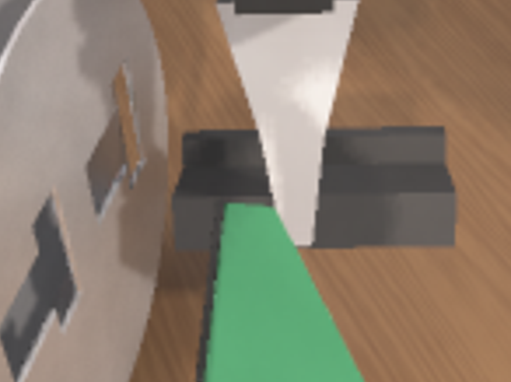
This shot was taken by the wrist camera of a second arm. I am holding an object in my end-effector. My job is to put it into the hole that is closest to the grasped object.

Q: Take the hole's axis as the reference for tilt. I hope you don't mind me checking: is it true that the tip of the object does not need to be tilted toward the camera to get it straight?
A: Yes
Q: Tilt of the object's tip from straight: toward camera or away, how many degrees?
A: Toward, 8°
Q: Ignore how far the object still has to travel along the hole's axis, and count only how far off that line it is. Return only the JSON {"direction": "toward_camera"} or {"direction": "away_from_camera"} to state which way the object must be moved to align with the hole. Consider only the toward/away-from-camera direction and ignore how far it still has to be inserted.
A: {"direction": "toward_camera"}
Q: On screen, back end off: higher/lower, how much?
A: Higher, 7°
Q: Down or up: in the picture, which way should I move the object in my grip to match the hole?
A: up
